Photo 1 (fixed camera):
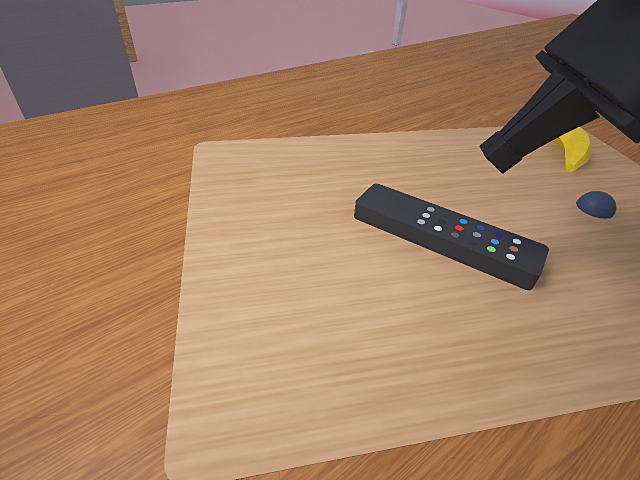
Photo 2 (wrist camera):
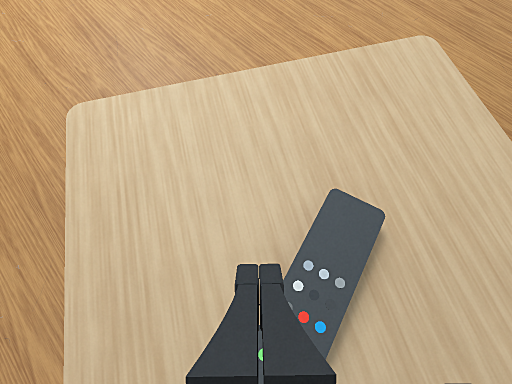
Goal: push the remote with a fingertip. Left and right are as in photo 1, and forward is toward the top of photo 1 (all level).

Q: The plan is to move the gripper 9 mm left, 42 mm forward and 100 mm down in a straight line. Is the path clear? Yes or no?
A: No
